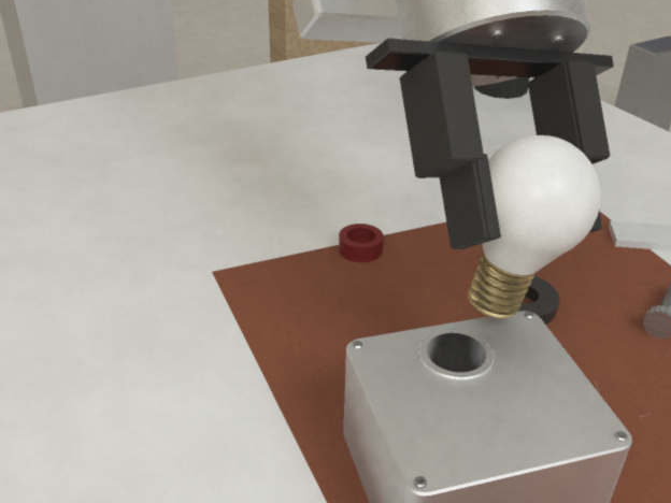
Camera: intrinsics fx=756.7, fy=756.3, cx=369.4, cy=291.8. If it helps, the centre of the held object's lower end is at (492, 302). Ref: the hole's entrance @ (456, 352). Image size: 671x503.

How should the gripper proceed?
Tilt the held object's back end 11 degrees left and 3 degrees to the near side, pivoting on its leading end. Move the held object 12.4 mm left and 32.6 mm to the near side. Then push it straight in.
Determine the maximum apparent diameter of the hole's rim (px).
60
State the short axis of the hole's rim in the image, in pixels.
39
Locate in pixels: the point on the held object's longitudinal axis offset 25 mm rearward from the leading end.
(510, 259)
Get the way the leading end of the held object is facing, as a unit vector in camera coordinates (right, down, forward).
[-0.24, 0.79, 0.57]
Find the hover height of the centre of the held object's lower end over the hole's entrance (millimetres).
6.2
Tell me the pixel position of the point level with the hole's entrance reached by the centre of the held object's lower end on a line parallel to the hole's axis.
(490, 313)
